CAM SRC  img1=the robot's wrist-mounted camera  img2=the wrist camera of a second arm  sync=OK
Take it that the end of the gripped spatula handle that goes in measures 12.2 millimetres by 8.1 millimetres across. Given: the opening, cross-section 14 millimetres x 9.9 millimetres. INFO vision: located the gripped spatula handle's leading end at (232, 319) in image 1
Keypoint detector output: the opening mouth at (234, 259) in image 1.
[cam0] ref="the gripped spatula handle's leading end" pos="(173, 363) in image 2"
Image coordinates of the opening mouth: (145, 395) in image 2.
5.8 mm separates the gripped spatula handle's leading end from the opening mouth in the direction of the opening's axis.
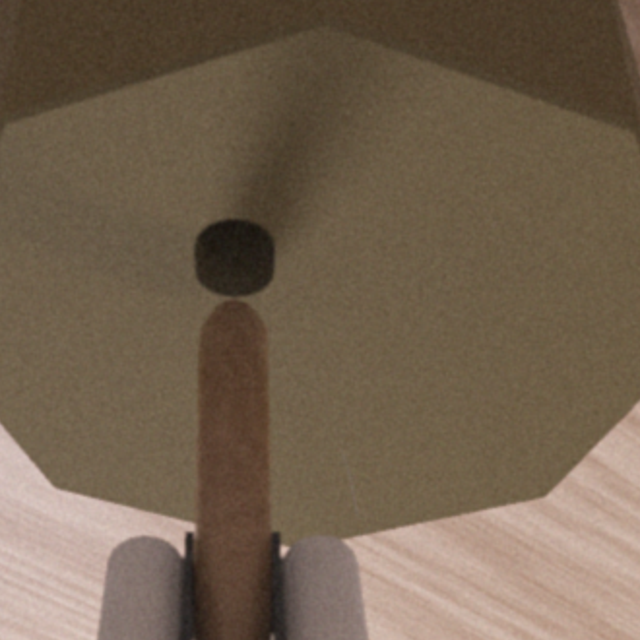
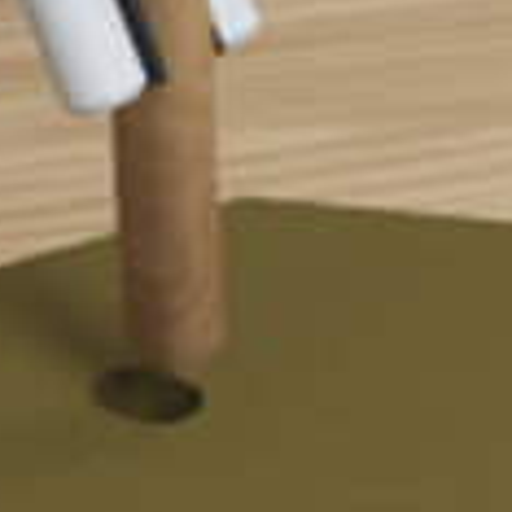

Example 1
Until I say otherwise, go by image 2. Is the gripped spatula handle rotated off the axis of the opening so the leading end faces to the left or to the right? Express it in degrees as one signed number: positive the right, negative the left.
-1

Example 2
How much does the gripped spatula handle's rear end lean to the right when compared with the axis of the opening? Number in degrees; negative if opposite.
1

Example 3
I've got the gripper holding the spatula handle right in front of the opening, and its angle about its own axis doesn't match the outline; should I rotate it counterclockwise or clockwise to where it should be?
Rotate it 4° counterclockwise.

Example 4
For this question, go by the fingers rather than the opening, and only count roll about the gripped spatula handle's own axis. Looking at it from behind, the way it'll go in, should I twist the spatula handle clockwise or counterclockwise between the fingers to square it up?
counterclockwise

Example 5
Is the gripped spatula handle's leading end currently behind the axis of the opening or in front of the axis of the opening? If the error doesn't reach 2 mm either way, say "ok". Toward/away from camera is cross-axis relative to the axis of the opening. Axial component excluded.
In front

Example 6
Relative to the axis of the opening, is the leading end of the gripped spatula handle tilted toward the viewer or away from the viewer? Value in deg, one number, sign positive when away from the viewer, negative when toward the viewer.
-1

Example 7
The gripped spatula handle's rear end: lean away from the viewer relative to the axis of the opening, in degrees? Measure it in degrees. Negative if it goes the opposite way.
1

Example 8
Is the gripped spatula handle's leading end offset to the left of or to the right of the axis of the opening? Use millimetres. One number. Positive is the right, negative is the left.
3
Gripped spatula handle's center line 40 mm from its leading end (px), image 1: (232, 607)
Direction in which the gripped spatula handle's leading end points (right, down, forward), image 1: [0.00, -0.73, 0.68]
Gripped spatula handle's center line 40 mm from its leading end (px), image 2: (159, 24)
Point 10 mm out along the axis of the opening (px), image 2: (140, 317)
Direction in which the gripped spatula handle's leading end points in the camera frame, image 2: [0.02, 0.89, 0.46]
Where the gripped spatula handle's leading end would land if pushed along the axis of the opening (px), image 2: (176, 408)
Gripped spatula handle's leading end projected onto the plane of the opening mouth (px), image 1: (233, 284)
